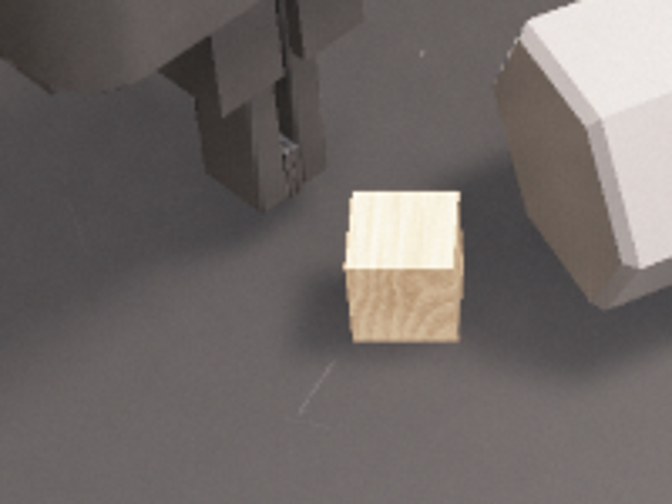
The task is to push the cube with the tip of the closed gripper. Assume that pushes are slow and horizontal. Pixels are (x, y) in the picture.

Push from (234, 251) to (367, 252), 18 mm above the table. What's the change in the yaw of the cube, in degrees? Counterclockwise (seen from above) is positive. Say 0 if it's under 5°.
0
